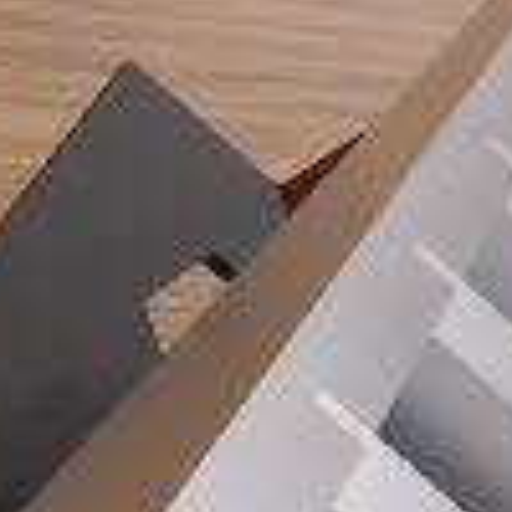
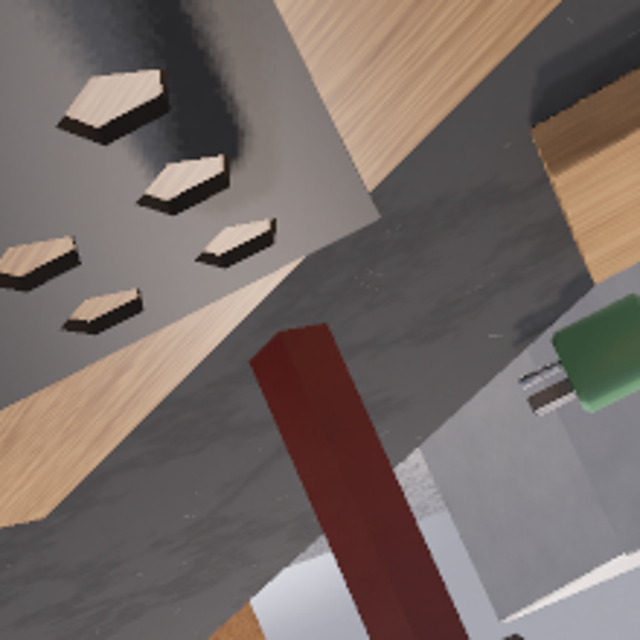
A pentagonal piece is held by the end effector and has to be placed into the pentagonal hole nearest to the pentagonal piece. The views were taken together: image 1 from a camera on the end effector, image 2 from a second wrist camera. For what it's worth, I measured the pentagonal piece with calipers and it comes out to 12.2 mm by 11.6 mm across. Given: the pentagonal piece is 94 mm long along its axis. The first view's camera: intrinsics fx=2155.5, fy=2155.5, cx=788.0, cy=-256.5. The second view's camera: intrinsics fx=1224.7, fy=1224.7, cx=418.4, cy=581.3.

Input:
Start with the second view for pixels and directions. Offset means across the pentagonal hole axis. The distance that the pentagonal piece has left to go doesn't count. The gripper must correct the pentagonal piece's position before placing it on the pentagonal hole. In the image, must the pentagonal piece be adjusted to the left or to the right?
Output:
To the left
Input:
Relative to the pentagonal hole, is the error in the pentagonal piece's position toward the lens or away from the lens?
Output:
Away from the lens
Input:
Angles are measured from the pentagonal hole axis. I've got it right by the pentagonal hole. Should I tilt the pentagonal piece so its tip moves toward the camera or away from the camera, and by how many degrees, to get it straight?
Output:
Tip toward the camera, 5°
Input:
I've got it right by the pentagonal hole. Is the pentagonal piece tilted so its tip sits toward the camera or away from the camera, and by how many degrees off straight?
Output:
Tip away from the camera, 5°
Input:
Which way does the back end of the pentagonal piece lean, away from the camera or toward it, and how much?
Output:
Toward the camera, 5 degrees.
